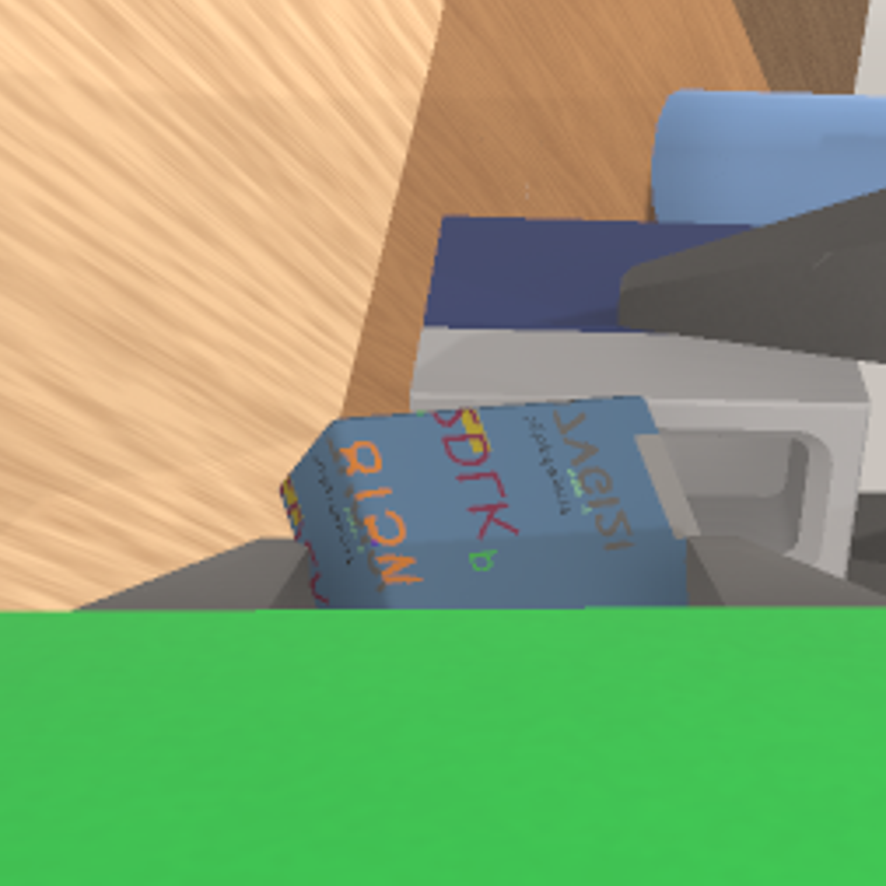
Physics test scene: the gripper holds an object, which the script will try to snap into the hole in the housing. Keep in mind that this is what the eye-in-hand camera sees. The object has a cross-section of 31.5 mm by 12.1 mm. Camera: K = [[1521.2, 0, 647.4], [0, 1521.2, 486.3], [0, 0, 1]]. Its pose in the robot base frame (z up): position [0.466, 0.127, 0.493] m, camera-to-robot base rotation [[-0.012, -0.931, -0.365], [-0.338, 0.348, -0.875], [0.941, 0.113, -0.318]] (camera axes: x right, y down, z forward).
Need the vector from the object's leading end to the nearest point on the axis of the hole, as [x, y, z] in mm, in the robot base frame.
[-14.0, -8.0, 12.5]

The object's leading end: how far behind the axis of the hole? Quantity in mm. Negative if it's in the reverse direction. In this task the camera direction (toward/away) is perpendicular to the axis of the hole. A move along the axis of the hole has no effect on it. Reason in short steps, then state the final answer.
Leading end at [468, 437], hole at [637, 506]
Gap along the axis ≈ 10.5 mm
Pushed straight in, it lands at [475, 378]
Its miss has a component of 124.6 px toward the viewer
Scale that way ≈ 9.18 px/mm
Offset = 124.6 / 9.18 = 13.6 mm
=> -13.6

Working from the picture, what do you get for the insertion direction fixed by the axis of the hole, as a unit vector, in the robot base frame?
[0.19, -0.91, -0.37]

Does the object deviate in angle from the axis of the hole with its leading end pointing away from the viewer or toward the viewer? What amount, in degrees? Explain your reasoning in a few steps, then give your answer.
If it were straight, the object would be seen about 31° from end-on
It's seen about 69° from end-on
Its back end leans 69 - 31 = 38° away from the viewer, so its leading end points toward the viewer
=> toward, 38°

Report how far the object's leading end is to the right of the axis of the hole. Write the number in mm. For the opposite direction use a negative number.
-15.3

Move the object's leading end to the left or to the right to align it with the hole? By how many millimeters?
right, 15.3 mm

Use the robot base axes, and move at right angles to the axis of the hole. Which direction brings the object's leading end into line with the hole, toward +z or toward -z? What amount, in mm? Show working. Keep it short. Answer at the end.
Move to the right ≈ 15.3 mm, along [-0.05, -0.38, 0.92]
Move away from the viewer ≈ 13.6 mm, along [-0.98, -0.16, -0.12]
z: 15.3 × 0.92 + 13.6 × -0.12 = 12.4 mm
=> +z, 12.4 mm

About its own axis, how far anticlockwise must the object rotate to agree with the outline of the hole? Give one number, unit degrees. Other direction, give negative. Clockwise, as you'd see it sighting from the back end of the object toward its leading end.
23

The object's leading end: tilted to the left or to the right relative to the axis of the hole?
left

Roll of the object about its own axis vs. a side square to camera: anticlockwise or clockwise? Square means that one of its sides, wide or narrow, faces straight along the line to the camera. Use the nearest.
clockwise

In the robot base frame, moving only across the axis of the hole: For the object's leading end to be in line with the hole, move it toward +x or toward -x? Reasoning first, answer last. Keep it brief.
Move to the right ≈ 15.3 mm, along [-0.05, -0.38, 0.92]
Move away from the viewer ≈ 13.6 mm, along [-0.98, -0.16, -0.12]
x: 15.3 × -0.05 + 13.6 × -0.98 = -14.1 mm
=> -x

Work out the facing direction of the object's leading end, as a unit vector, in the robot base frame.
[0.72, -0.44, -0.53]

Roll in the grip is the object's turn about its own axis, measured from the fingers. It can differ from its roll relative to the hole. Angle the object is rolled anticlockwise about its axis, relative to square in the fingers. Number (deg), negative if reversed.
-30
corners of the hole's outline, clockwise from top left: [464, 442], [813, 449], [799, 566], [466, 560]
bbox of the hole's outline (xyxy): [464, 442, 813, 566]
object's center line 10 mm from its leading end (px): [507, 543]
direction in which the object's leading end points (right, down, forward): [-0.36, -0.89, 0.29]
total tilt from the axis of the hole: 42°
